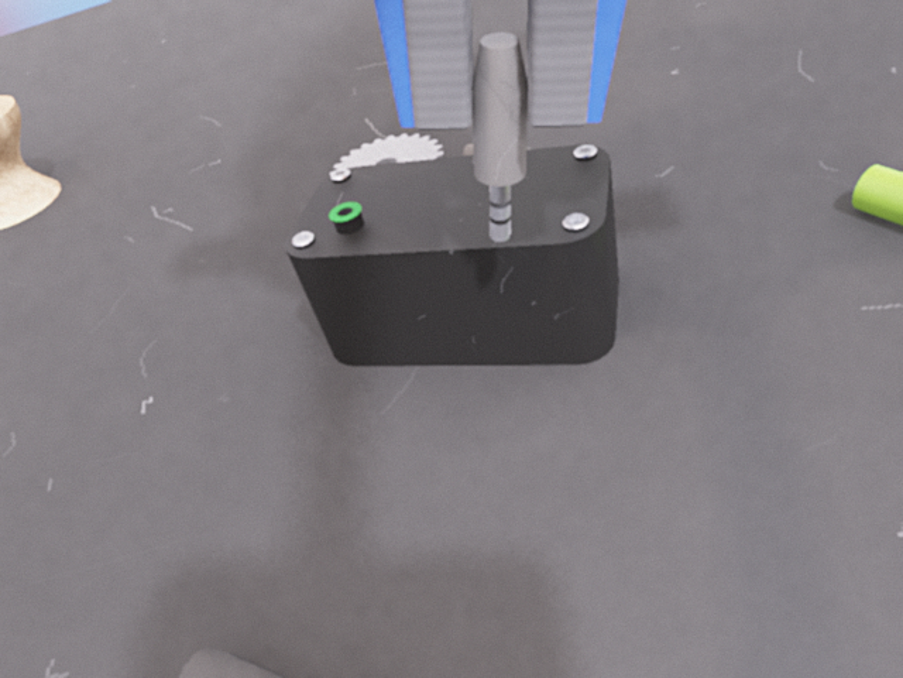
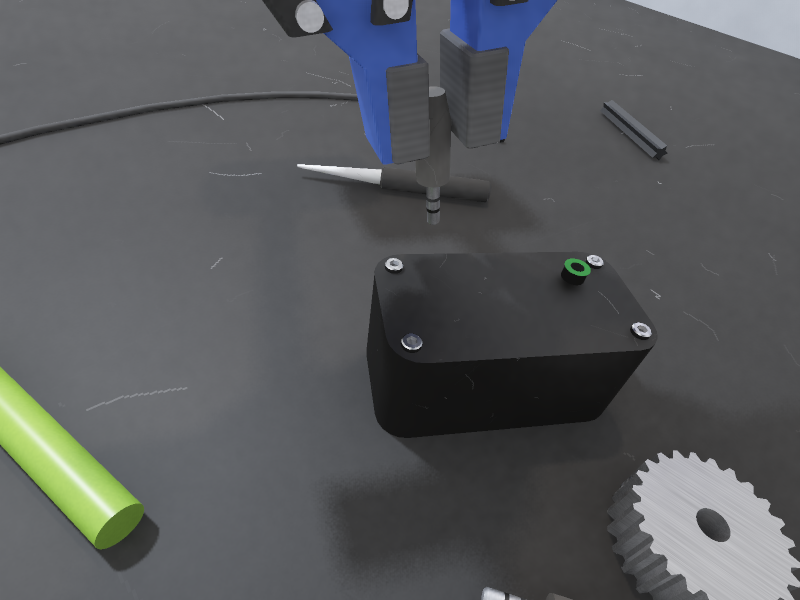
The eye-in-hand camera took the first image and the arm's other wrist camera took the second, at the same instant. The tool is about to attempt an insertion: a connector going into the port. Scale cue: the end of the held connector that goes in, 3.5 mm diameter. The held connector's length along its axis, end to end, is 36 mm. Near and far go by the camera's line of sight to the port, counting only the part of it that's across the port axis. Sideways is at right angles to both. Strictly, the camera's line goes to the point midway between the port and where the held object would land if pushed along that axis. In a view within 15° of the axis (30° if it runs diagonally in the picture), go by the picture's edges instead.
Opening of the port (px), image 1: (345, 211)
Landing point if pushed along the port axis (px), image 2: (431, 229)
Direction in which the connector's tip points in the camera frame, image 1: [0.05, 0.70, 0.71]
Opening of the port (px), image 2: (577, 267)
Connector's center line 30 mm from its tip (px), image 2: (432, 118)

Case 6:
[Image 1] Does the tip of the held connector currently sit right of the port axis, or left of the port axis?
Right

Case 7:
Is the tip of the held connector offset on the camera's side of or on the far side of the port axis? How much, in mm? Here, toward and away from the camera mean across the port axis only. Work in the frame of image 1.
Camera's side, 30.5 mm
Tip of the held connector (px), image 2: (433, 222)
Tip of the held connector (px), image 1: (500, 238)
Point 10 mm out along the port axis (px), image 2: (592, 238)
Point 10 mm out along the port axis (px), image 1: (330, 171)

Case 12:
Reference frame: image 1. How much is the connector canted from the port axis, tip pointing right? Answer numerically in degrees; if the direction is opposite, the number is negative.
-8.6
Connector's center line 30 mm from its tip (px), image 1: (499, 81)
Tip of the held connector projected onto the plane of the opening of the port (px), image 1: (502, 249)

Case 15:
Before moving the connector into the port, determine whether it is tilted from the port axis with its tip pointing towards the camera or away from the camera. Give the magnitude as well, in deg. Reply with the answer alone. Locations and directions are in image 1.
Away, 4.7°

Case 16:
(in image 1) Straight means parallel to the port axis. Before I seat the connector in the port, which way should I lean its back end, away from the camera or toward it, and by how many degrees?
Away from the camera, by 4.7 degrees.
